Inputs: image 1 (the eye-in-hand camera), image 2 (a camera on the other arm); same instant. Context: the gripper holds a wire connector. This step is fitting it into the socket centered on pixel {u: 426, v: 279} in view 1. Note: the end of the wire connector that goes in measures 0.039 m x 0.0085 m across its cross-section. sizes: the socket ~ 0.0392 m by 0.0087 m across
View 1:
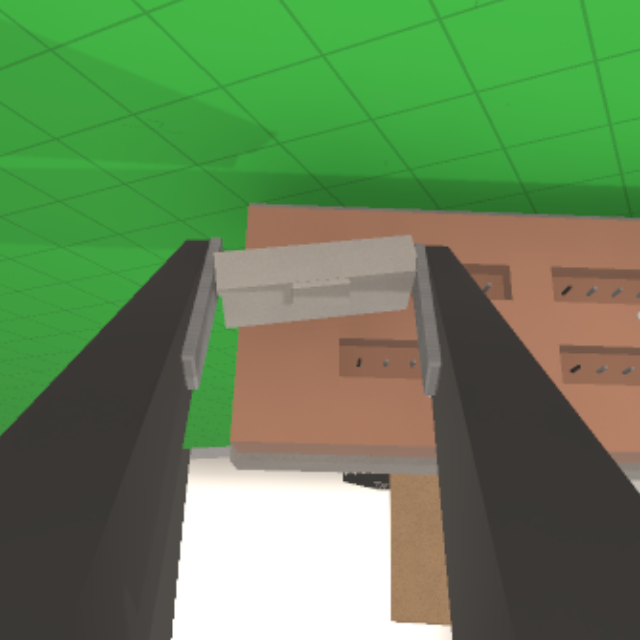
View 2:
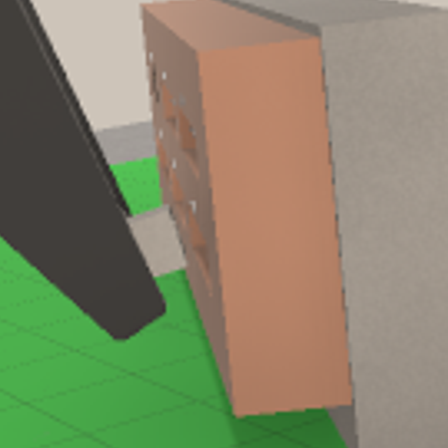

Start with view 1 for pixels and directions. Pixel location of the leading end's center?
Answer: [314, 302]
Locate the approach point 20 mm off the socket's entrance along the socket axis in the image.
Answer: [441, 243]
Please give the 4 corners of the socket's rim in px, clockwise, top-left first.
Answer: [341, 259], [509, 265], [512, 300], [340, 294]
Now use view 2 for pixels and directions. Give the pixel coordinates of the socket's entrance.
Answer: [198, 245]
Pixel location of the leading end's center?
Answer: [177, 232]
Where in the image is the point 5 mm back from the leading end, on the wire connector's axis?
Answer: [147, 242]
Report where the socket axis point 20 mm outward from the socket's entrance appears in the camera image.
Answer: [85, 258]
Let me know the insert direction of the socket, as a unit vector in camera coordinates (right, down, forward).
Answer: [0.99, -0.11, -0.03]
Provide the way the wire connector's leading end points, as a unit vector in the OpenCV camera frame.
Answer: [0.94, -0.32, -0.08]
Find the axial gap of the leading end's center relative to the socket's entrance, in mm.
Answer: 4.7 mm
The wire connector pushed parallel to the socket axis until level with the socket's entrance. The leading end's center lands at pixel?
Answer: [207, 228]
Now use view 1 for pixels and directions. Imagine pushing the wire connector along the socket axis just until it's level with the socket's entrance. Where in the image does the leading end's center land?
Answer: [314, 309]
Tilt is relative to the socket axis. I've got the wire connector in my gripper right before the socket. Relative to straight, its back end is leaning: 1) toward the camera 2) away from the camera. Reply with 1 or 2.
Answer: 2
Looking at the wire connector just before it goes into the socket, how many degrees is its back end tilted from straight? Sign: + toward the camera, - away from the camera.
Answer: -13°
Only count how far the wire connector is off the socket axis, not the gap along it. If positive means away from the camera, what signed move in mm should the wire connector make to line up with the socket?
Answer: +13.6 mm
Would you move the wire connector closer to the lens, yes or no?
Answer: No
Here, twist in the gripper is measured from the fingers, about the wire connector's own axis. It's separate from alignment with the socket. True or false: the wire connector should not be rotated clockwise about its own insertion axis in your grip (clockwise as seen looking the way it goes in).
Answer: False
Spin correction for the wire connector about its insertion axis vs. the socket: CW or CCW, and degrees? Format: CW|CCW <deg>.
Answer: CW 10
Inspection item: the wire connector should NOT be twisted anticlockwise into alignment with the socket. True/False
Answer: True
